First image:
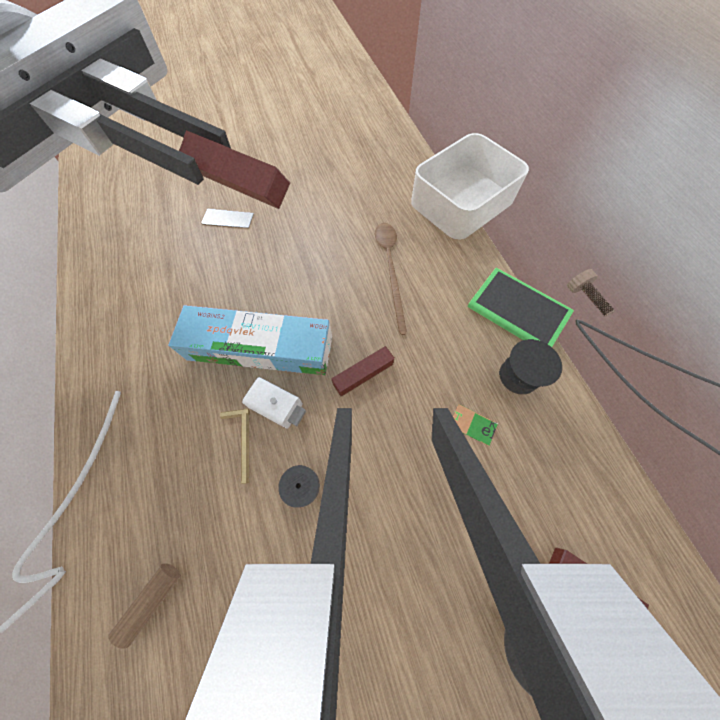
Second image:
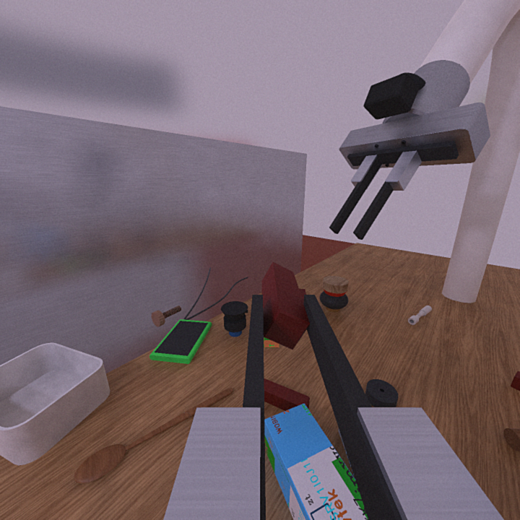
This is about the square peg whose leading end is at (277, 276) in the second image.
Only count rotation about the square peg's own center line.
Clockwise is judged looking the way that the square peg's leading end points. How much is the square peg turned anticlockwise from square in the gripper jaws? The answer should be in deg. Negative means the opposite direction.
-27.5
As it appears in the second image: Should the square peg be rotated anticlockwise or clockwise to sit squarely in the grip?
anticlockwise
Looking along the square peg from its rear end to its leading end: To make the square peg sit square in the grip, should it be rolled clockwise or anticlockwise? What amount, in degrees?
27.5° anticlockwise
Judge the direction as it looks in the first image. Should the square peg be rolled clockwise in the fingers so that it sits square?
yes
